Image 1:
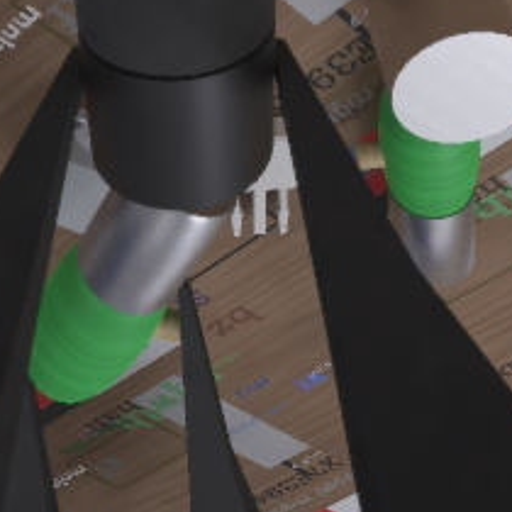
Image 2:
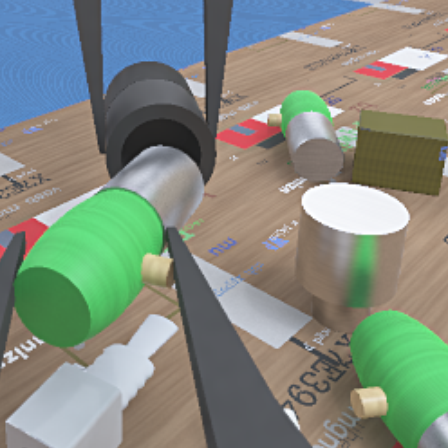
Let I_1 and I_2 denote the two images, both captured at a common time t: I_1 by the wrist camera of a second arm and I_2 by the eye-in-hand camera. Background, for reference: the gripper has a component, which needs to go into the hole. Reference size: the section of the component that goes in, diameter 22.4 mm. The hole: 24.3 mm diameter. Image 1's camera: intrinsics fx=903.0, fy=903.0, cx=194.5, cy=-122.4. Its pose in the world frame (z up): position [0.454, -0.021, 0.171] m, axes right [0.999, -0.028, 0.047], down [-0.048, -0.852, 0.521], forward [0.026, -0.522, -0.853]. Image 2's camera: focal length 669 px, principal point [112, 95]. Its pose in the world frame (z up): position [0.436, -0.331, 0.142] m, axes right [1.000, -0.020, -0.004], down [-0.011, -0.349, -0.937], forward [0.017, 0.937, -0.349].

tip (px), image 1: [189, 170]
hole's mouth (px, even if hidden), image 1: [182, 138]
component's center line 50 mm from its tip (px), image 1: [90, 321]
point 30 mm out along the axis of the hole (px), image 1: [188, 252]
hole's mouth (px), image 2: [161, 156]
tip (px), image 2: [168, 180]
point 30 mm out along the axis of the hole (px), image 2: [171, 199]
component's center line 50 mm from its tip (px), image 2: [85, 270]
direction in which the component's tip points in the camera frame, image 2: [0.44, -0.29, 0.85]
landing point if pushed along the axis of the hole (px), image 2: [164, 166]
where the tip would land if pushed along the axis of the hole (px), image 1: [187, 126]
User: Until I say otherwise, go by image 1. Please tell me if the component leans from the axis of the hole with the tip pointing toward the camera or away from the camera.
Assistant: toward
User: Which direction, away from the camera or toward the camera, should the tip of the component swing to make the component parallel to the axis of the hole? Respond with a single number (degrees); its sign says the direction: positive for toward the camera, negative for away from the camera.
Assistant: -2
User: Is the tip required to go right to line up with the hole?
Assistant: no
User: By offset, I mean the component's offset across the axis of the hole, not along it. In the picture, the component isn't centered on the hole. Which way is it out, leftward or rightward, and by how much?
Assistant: Rightward, 1 mm
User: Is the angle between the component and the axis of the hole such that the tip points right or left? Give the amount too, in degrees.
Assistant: right, 27°
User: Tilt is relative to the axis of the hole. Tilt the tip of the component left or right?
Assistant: Left
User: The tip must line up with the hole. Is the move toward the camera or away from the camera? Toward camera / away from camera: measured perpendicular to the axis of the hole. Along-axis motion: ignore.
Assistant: toward
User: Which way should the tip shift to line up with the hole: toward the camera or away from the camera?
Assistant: toward
